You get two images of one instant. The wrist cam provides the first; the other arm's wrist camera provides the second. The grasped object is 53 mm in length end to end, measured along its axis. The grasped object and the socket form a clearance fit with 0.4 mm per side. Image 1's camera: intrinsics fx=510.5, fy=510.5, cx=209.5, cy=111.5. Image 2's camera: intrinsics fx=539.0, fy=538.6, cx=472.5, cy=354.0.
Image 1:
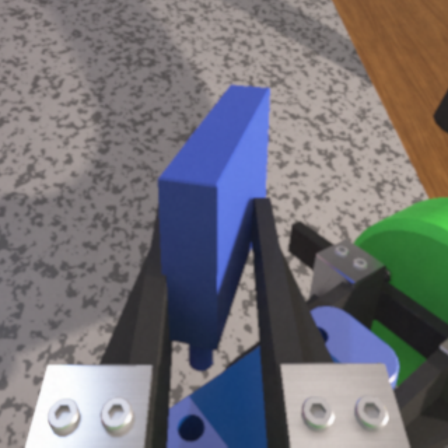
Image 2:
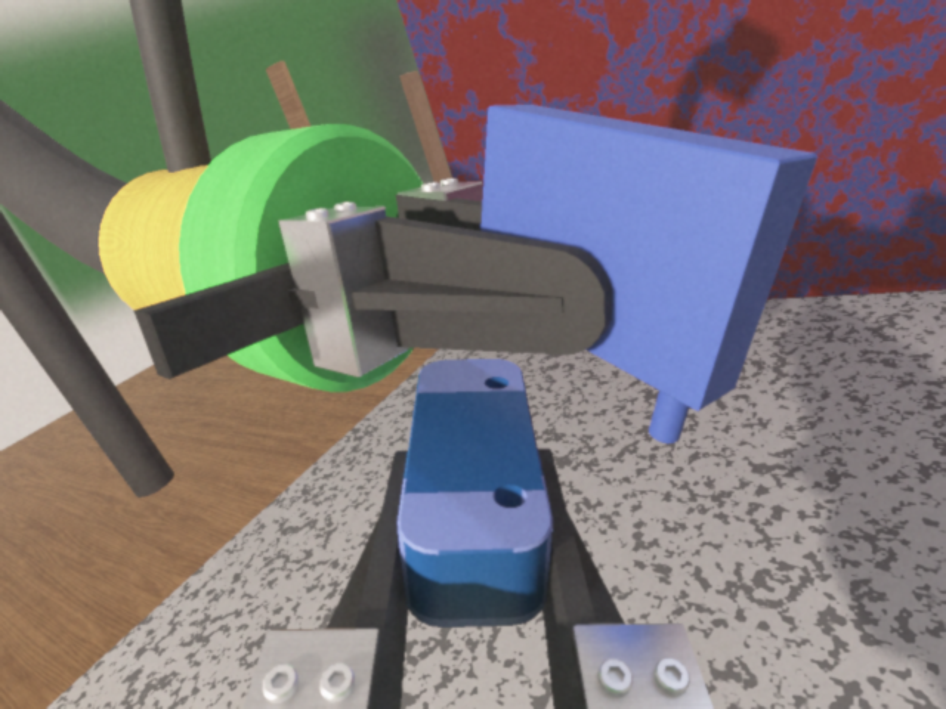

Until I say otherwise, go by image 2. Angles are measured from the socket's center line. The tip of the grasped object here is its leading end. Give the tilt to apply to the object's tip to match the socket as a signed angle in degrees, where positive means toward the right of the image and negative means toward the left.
+4°
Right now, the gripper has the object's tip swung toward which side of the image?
Left
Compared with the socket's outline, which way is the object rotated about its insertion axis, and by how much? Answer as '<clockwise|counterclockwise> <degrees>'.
counterclockwise 37
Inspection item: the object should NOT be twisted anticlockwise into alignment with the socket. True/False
True
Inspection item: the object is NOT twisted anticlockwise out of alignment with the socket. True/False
False
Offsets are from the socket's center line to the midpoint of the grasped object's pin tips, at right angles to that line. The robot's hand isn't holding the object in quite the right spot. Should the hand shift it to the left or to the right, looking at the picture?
It should shift it to the left.
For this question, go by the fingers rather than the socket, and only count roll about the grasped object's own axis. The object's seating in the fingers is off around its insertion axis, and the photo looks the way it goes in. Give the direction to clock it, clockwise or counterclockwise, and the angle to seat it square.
counterclockwise, 16°
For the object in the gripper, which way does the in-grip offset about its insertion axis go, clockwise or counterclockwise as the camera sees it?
clockwise
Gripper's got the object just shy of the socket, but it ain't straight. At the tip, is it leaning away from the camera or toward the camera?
Away
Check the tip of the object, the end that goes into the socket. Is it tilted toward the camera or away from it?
Away from it
